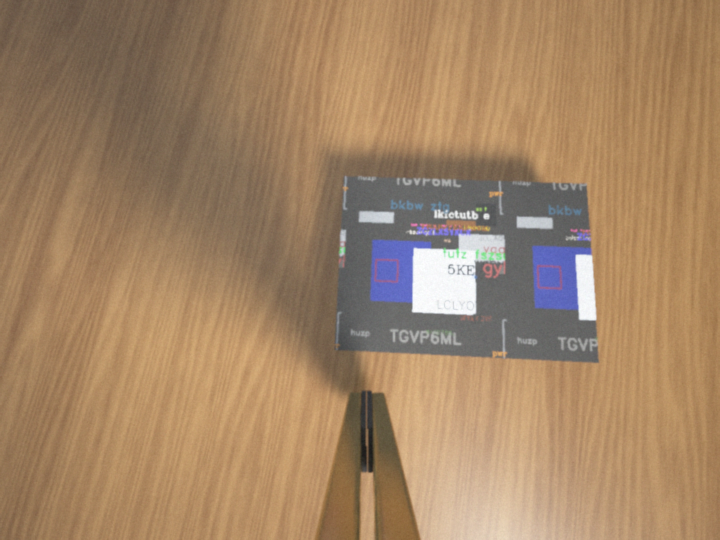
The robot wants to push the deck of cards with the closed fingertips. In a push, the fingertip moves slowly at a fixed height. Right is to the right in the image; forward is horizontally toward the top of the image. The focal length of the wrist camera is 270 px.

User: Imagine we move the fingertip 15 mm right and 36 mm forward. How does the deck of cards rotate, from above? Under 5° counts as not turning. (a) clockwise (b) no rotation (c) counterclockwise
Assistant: a

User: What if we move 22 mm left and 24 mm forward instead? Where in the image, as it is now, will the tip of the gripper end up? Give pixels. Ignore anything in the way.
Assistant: [304, 336]

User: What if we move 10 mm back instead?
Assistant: [366, 442]

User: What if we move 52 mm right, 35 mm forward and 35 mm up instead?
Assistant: [602, 306]
